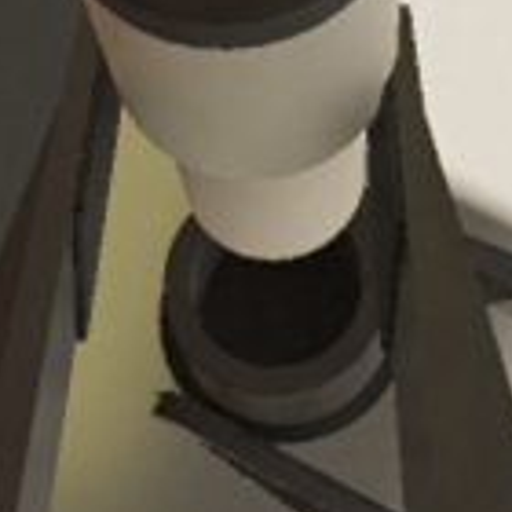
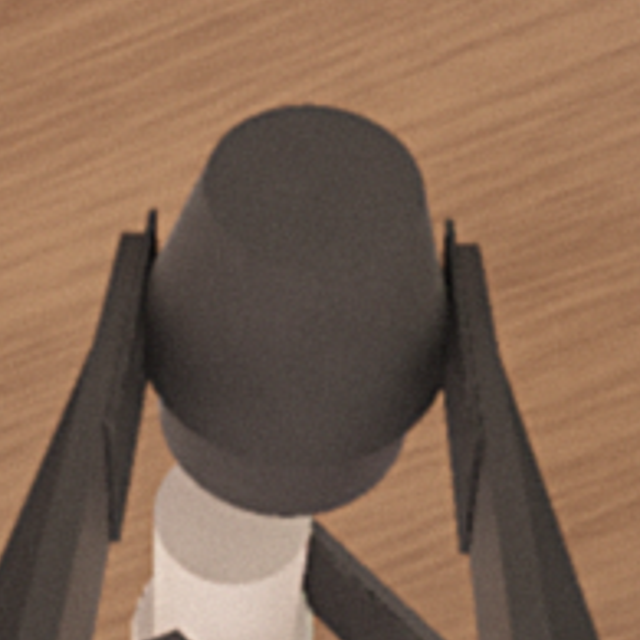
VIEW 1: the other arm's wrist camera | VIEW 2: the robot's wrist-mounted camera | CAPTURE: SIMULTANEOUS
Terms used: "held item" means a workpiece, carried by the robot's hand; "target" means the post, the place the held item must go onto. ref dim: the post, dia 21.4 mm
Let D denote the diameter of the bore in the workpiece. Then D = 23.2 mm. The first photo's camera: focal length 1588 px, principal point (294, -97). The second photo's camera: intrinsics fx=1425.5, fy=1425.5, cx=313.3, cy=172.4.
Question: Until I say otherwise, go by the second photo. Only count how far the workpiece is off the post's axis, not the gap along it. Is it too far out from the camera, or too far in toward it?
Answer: Too far in toward the camera, 1 mm.
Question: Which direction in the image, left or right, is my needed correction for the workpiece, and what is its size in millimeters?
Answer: Left, 5 mm
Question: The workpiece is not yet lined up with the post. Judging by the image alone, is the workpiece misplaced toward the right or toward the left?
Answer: Toward the right
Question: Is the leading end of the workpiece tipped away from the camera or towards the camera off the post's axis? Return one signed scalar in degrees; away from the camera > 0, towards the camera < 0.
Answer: 1.2
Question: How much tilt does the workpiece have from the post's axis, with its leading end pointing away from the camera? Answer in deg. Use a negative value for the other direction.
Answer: 1.2
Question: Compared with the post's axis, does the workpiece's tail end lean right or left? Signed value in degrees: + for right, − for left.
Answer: 0.5
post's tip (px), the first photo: (273, 169)
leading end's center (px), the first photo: (276, 279)
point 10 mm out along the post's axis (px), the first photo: (278, 197)
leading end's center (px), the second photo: (284, 404)
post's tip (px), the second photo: (233, 511)
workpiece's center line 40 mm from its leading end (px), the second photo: (314, 191)
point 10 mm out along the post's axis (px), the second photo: (236, 474)
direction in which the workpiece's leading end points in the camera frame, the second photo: [-0.09, 0.66, 0.75]
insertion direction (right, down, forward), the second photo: [-0.08, 0.67, 0.74]
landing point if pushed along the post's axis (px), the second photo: (269, 521)
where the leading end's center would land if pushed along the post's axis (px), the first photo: (263, 211)
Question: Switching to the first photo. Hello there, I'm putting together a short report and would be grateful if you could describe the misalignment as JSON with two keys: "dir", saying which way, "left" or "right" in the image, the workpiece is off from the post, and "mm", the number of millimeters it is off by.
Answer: {"dir": "left", "mm": 2}
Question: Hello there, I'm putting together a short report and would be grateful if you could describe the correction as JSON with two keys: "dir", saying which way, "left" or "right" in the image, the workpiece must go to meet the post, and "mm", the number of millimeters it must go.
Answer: {"dir": "right", "mm": 2}
